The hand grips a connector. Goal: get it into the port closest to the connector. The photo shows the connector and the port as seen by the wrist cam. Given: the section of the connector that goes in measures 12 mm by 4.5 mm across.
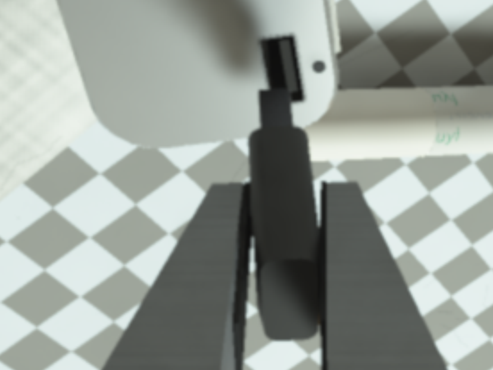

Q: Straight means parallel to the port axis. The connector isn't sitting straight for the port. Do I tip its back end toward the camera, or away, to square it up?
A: Away

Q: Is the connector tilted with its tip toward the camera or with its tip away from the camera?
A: It's tilted 9° with its tip away from the camera.

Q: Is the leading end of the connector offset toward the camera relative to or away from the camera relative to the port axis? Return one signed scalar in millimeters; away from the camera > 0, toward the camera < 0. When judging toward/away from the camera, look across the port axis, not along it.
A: +3.7

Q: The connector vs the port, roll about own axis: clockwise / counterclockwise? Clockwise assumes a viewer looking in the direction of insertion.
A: Clockwise

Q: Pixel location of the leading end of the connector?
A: (275, 124)

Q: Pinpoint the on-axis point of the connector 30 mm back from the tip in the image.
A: (286, 252)

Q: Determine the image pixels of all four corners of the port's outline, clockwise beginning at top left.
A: (259, 39), (294, 34), (305, 101), (271, 105)

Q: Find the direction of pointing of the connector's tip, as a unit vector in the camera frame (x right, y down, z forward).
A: [-0.07, -0.59, 0.80]

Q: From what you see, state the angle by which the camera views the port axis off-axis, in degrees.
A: 39°

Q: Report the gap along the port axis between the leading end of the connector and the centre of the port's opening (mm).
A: 7.4 mm

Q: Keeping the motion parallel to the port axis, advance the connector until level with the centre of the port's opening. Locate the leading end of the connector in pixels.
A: (273, 90)

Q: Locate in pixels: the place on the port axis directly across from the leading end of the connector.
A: (284, 104)
